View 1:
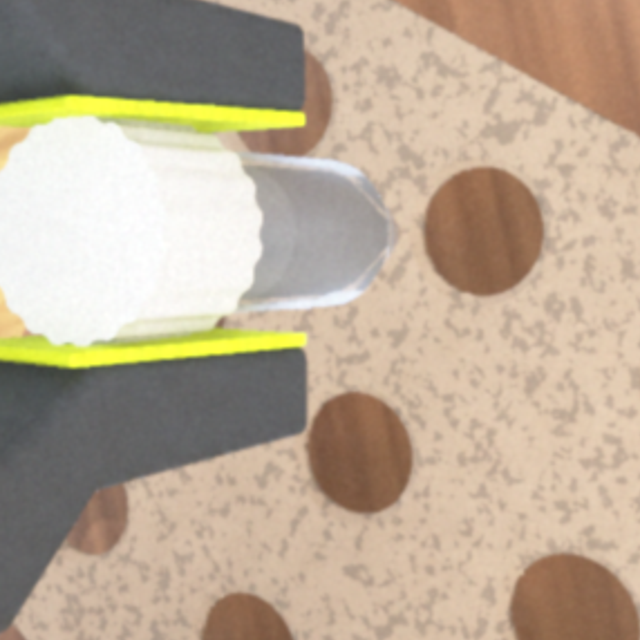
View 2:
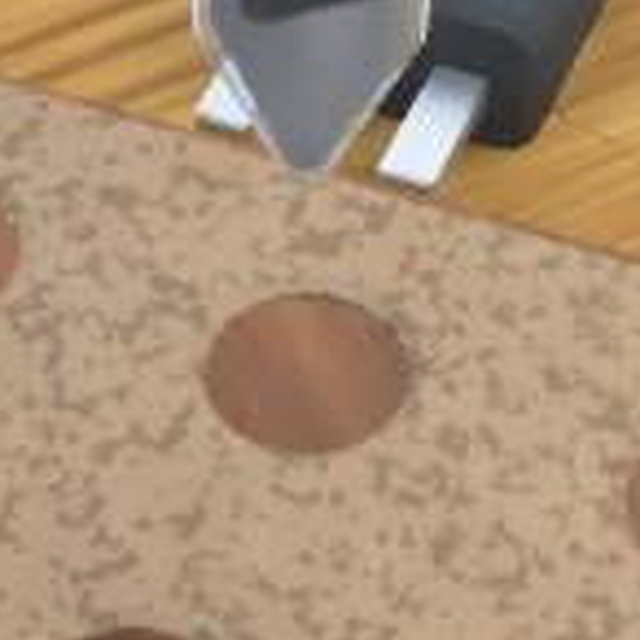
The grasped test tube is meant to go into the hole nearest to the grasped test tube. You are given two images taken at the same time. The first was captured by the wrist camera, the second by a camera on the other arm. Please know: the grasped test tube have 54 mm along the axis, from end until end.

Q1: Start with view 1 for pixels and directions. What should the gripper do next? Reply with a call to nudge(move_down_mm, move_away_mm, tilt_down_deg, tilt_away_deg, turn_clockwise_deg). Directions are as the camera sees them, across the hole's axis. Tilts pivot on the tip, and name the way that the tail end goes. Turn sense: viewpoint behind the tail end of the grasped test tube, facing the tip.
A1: nudge(-0.3, -0.4, 0, 0, 0)
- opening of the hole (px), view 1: (478, 231)
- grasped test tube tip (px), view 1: (385, 233)
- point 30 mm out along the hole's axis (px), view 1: (360, 231)
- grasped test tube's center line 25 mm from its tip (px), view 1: (264, 232)
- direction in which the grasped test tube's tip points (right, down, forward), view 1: [0.60, 0.00, 0.80]
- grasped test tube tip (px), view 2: (306, 161)
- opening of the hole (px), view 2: (305, 364)
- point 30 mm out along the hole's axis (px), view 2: (312, 92)
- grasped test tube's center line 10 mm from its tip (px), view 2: (308, 56)
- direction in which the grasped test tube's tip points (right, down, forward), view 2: [0.05, 0.60, 0.80]
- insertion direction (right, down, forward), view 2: [0.05, 0.60, 0.80]
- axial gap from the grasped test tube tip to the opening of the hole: 23.6 mm
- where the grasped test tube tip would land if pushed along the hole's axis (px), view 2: (301, 367)
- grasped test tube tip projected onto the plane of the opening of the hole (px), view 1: (475, 233)
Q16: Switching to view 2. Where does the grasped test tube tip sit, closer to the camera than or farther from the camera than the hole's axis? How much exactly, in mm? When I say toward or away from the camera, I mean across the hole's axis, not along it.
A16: 0.3 mm closer
